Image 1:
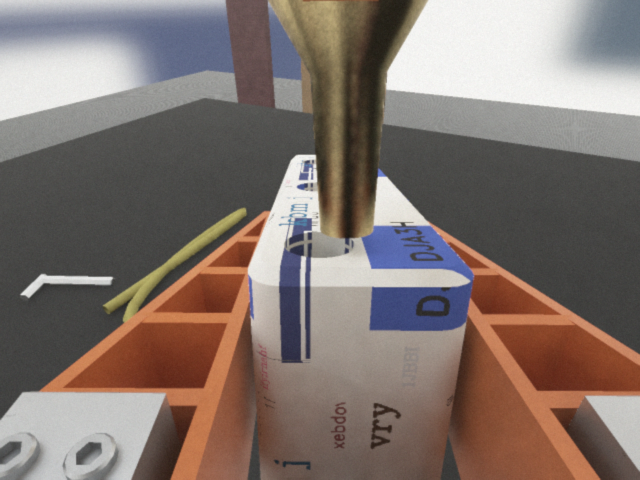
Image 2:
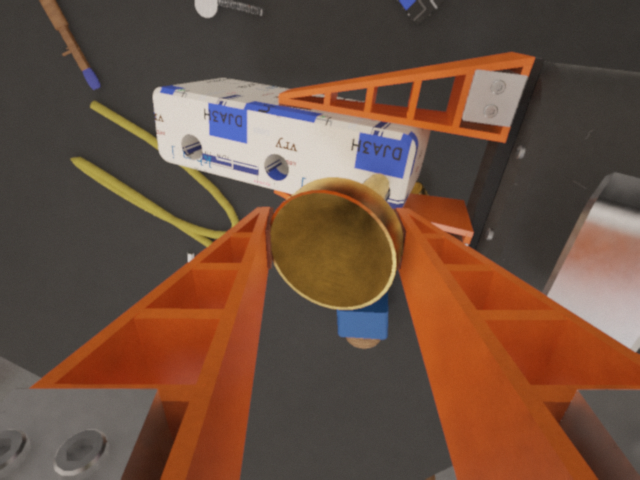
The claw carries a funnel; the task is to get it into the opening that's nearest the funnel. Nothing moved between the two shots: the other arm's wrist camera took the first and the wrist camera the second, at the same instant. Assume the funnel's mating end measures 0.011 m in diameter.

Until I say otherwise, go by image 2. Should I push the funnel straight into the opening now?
Not yet. Move the funnel 0.17 cm to the left and 0.43 cm toward the bottom of the picture. Then guide it straight in.

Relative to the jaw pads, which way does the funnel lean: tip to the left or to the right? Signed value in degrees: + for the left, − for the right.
-23.0
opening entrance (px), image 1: (319, 243)
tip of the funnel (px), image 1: (346, 229)
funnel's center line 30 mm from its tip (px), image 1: (348, 25)
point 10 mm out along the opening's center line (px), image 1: (320, 186)
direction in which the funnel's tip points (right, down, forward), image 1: [0.02, 0.94, 0.34]
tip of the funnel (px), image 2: (378, 184)
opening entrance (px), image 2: (375, 191)
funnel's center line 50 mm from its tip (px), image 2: (335, 243)
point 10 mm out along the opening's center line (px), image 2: (369, 200)
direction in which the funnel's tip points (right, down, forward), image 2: [0.39, -0.45, 0.81]
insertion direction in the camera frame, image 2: [0.38, -0.43, 0.82]
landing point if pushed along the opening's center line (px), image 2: (380, 181)
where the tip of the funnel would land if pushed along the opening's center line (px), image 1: (345, 246)
